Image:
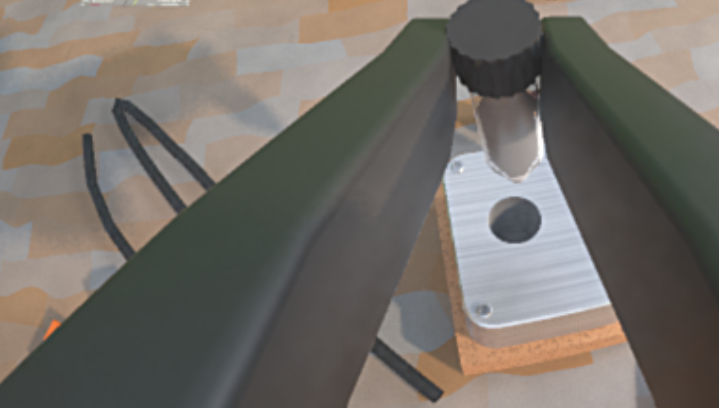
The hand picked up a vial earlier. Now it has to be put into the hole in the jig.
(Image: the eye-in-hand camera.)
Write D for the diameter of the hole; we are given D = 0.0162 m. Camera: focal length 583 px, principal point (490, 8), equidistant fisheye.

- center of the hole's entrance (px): (514, 219)
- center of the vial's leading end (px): (517, 177)
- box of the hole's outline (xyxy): [487, 196, 541, 243]
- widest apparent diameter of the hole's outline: 54 px
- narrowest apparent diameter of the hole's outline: 47 px
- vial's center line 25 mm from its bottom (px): (508, 122)
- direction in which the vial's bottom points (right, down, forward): [0.12, 0.72, 0.69]

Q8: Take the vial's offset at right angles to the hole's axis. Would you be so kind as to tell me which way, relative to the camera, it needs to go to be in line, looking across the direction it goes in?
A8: Away from the camera

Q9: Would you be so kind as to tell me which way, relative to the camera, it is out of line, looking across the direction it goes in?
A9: Toward the camera

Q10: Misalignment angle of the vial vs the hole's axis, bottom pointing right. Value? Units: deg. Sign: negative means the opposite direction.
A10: 6

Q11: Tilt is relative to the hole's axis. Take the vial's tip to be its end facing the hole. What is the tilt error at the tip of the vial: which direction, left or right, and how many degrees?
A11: Right, 6°
